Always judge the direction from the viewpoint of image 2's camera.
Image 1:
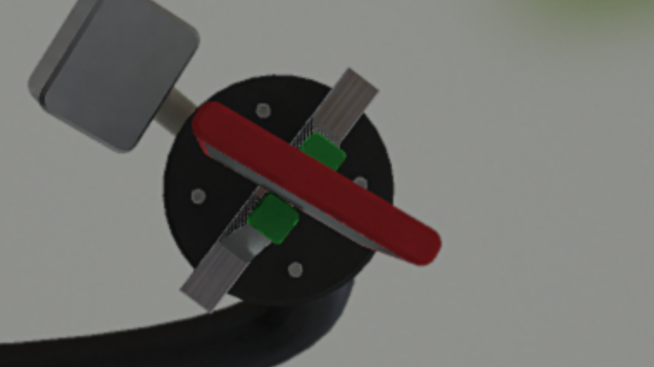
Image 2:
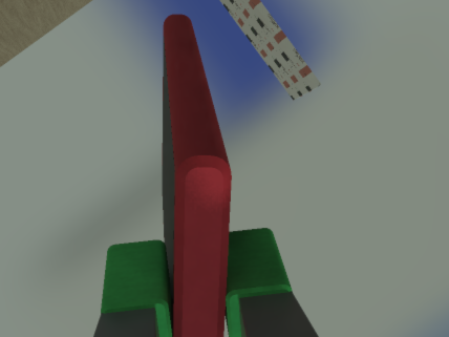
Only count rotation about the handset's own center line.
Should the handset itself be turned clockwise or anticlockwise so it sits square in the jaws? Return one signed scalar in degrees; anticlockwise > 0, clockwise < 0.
7
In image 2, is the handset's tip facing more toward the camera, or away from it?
Away
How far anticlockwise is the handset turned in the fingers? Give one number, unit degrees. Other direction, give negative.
-7
